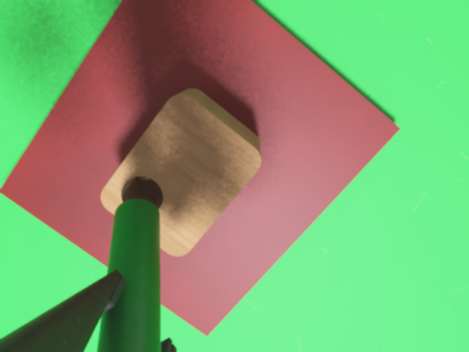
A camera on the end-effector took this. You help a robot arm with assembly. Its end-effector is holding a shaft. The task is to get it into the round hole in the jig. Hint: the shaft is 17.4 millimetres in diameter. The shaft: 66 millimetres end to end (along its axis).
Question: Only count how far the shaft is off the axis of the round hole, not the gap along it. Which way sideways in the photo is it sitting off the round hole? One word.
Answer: right
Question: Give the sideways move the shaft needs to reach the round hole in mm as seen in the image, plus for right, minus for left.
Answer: -1 mm
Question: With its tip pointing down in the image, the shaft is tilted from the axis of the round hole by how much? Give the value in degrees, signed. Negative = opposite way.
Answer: -19
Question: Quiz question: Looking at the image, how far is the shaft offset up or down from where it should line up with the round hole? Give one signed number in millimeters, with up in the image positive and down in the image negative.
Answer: -4 mm
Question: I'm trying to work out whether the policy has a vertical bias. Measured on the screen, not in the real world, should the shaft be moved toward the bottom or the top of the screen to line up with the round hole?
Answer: Top
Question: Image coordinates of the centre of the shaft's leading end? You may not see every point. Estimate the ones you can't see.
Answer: (137, 216)
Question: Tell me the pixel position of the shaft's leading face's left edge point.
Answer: (114, 218)
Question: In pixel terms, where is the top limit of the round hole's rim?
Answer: (140, 176)
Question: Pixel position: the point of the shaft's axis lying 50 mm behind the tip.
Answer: (130, 326)
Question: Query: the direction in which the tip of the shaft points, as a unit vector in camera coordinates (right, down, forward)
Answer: [-0.15, -0.57, 0.81]
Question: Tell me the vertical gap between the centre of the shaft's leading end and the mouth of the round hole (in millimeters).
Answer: 12 mm
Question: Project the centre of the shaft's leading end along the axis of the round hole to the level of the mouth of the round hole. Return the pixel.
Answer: (145, 205)
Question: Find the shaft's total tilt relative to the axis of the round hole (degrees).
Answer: 22°
